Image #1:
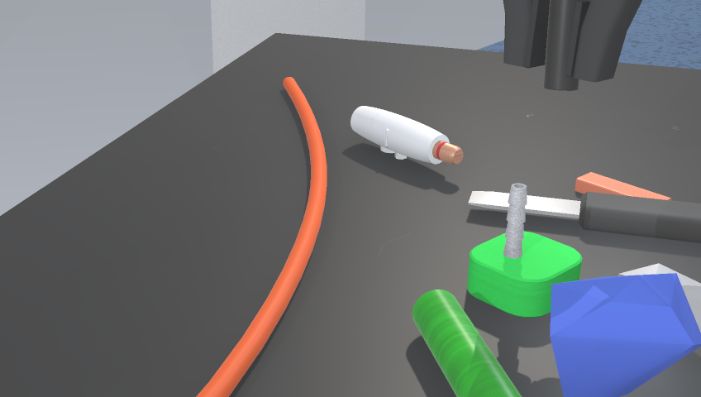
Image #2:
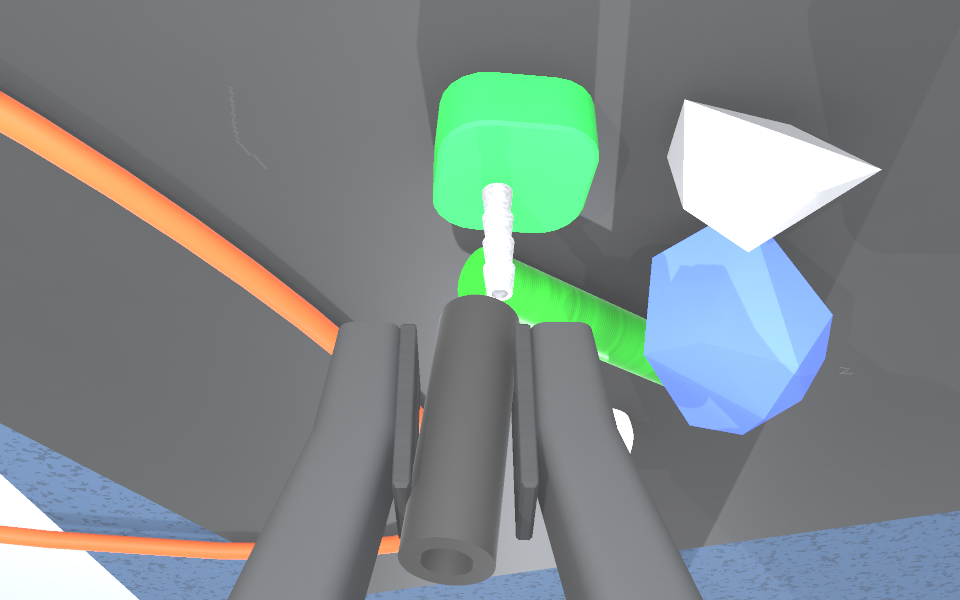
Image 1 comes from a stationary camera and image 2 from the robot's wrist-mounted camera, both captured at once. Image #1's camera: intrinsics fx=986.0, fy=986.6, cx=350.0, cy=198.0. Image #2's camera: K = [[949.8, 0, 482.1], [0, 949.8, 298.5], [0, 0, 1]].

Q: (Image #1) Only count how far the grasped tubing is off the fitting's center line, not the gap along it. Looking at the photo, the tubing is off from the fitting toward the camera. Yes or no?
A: No
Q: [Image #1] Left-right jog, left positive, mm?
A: 10 mm
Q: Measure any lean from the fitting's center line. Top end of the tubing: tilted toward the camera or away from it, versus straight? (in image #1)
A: Away
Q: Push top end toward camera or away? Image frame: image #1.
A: toward
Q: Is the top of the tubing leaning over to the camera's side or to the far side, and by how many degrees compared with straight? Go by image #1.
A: To the far side, 11 degrees.
